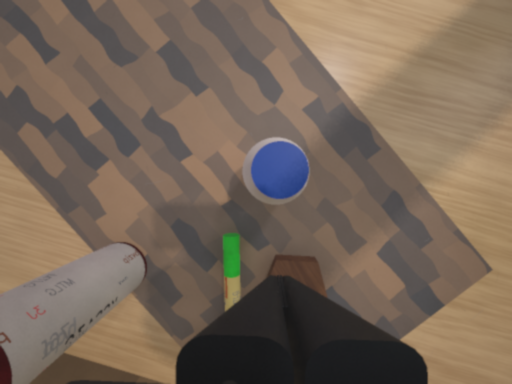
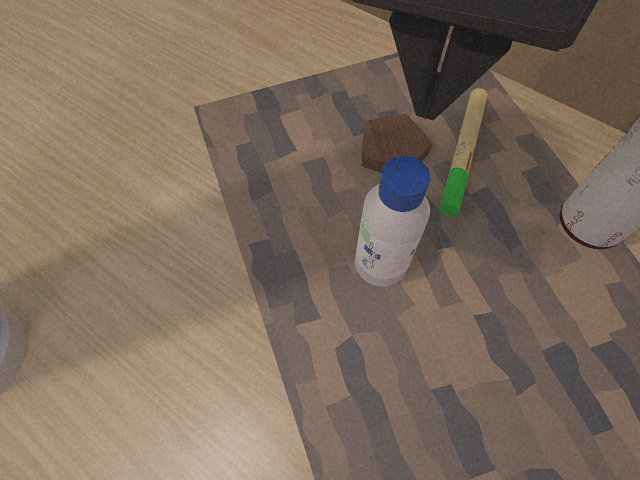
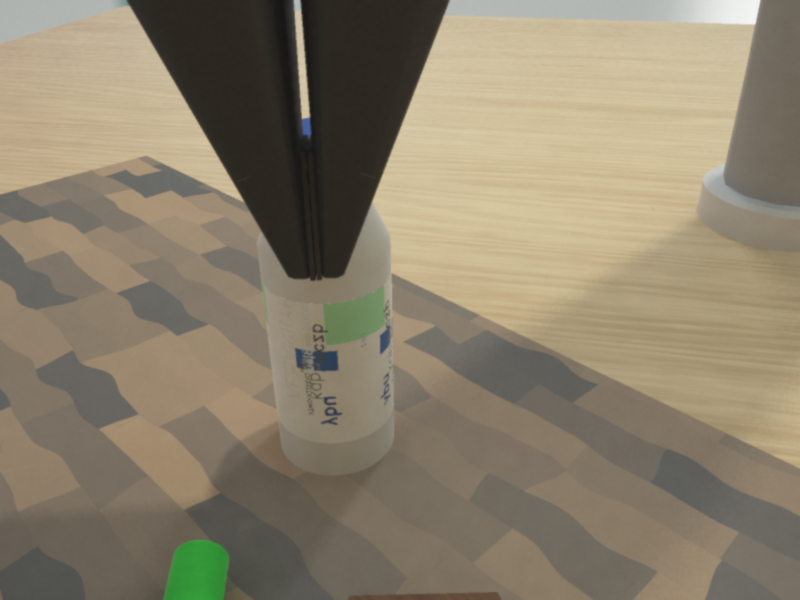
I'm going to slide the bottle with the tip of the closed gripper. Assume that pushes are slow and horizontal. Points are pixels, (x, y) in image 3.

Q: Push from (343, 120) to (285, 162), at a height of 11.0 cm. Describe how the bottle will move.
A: It starts to tip over.
